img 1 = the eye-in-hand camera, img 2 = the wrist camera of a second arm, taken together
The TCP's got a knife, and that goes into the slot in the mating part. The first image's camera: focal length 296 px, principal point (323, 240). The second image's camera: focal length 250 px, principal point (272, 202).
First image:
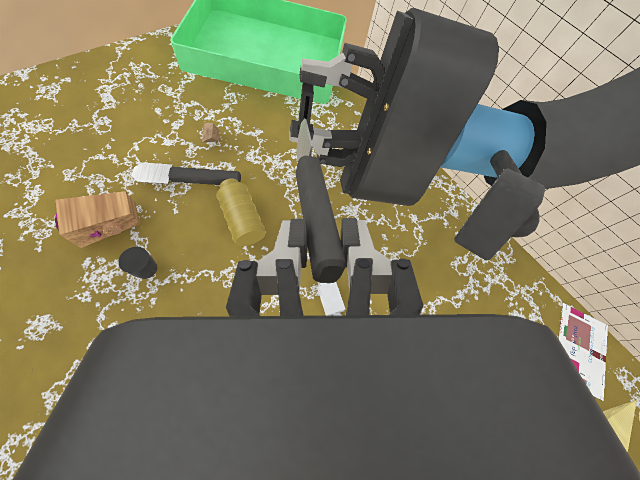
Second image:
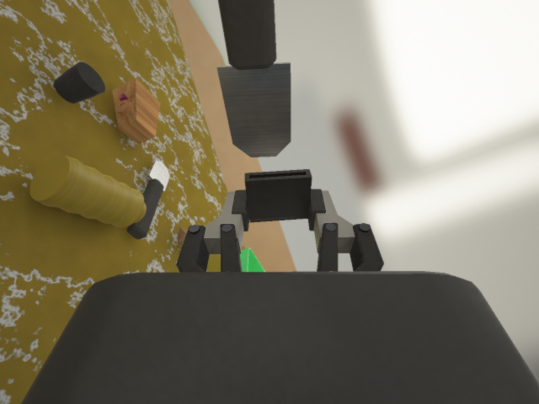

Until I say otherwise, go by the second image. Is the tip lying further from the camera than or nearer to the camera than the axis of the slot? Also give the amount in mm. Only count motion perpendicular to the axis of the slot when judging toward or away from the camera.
Further, 3 mm

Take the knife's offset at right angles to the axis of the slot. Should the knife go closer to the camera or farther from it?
Closer
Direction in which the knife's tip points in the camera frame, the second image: [0.06, 0.67, 0.74]
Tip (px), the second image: (263, 156)
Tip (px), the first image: (299, 131)

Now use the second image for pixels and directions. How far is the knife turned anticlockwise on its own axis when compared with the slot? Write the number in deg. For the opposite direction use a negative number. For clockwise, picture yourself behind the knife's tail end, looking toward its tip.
-5

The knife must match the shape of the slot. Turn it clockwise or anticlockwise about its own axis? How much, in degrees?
Anticlockwise, 5°
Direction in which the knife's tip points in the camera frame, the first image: [-0.16, -0.75, 0.64]
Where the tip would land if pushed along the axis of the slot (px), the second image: (264, 172)
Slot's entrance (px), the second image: (277, 175)
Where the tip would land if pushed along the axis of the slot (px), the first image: (299, 125)
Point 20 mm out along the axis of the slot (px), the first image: (305, 130)
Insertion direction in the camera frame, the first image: [-0.05, -0.72, 0.70]
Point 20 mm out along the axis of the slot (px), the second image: (277, 136)
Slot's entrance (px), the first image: (305, 117)

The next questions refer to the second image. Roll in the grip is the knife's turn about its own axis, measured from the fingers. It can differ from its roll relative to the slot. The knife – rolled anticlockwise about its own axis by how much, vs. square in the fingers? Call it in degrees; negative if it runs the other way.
-15

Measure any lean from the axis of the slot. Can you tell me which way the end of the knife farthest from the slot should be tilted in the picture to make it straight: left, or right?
Right

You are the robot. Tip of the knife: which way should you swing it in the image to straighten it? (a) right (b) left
b
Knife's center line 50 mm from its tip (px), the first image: (309, 176)
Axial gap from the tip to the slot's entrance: 9 mm

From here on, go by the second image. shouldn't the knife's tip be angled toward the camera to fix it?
yes

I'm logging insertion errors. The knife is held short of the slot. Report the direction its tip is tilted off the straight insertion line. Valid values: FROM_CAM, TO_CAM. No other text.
FROM_CAM
